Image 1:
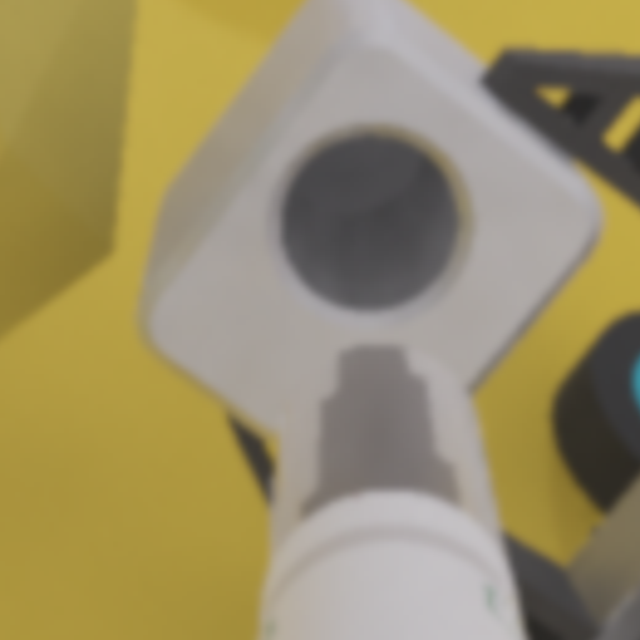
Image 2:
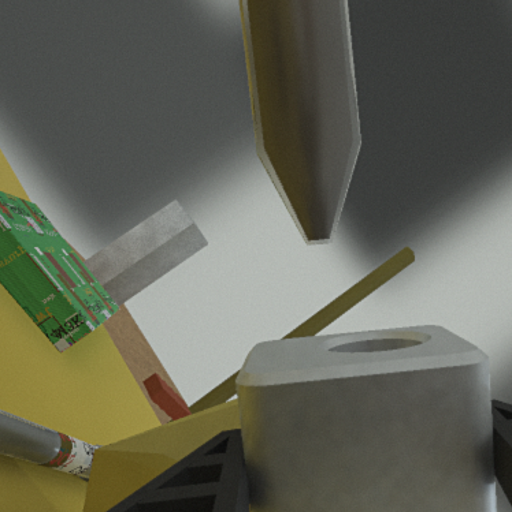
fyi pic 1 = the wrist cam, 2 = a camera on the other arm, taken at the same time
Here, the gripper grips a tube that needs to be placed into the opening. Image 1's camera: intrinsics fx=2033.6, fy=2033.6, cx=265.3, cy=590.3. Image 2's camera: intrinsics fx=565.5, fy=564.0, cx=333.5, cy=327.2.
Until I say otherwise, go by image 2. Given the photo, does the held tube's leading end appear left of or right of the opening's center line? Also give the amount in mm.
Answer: left, 9 mm
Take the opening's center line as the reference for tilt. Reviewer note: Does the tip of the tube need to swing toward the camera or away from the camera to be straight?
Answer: The tip needs to swing 2° away from the camera.
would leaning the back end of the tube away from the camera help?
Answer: no
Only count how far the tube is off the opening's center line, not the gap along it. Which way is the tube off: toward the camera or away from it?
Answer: Toward the camera, 8 mm.
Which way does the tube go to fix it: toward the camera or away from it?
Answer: Away from the camera, 8 mm.
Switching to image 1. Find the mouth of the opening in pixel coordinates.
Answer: (370, 227)
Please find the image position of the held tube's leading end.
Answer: (375, 388)
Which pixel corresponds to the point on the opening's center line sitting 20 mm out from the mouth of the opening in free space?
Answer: (380, 274)
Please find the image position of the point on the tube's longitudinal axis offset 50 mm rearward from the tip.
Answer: (386, 578)
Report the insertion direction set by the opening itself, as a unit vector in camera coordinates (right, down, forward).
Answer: [0.00, -0.39, 0.92]
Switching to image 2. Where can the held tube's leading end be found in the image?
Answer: (319, 244)
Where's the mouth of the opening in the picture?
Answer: (374, 340)
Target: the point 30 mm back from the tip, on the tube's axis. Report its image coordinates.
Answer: (300, 69)
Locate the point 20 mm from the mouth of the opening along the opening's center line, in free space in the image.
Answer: (366, 238)
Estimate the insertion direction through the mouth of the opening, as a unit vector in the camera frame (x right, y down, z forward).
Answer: [0.09, 0.98, 0.15]
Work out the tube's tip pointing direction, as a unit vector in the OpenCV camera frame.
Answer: [0.11, 0.99, 0.12]
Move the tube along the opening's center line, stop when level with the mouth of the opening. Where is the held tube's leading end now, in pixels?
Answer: (329, 351)
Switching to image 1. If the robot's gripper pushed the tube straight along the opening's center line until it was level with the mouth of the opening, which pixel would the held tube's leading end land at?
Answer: (366, 333)
